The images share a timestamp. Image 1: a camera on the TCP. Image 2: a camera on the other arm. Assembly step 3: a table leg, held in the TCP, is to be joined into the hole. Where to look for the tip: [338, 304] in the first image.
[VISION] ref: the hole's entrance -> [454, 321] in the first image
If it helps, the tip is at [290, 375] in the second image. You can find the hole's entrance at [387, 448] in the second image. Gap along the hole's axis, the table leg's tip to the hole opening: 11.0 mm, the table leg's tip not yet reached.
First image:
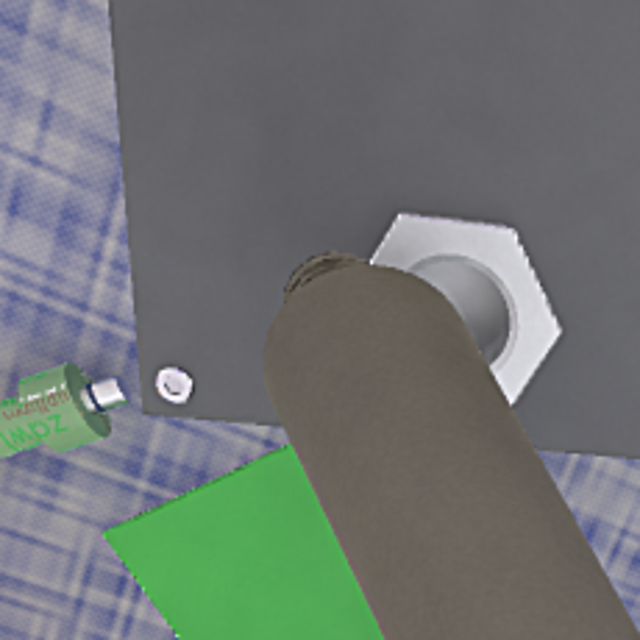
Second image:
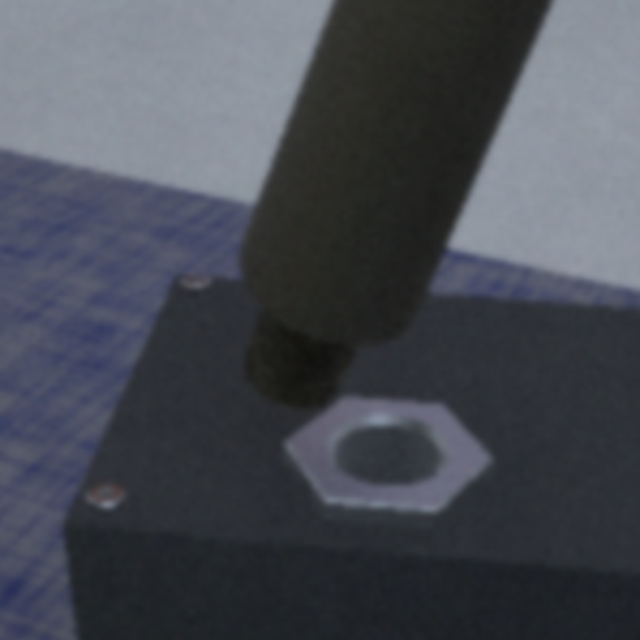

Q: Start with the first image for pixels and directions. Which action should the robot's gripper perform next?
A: Swing the table leg's rear end 15° to the left and 14° toward the top of the picture, pivoting on its tip. Move the table leg 16 mm to the right and 5 mm toward the bottom of the picture. Then push it straight in.
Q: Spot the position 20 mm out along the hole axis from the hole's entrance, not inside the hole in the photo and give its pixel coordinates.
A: [449, 344]
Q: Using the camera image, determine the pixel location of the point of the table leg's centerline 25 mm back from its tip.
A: [377, 378]
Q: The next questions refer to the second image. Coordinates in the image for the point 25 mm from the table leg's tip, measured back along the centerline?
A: [337, 259]
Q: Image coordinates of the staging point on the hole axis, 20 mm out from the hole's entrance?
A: [394, 340]
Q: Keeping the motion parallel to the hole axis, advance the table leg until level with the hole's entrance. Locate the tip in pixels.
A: [290, 432]
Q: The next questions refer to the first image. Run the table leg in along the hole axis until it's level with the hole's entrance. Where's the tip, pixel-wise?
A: [346, 293]
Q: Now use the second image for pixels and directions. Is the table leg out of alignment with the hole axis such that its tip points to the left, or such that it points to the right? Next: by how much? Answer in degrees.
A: 16° left
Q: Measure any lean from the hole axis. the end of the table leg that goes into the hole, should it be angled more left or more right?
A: right
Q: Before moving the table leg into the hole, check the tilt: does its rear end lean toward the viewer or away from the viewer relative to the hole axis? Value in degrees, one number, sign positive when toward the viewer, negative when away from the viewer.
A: 14
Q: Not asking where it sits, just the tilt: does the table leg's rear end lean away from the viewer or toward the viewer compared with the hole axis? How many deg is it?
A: 14° toward
